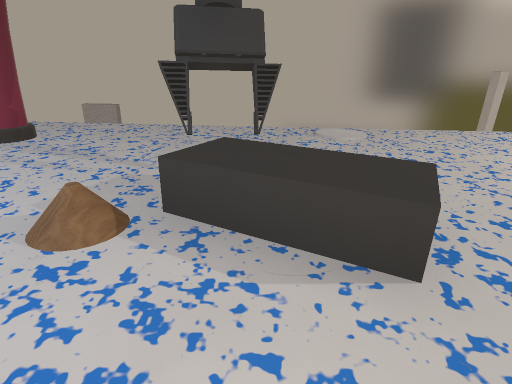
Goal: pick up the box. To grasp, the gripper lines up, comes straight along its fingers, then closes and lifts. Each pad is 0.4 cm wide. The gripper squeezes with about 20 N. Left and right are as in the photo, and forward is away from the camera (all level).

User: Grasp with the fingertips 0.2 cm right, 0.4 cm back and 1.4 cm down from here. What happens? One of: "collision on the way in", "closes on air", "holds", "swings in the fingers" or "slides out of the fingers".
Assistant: closes on air
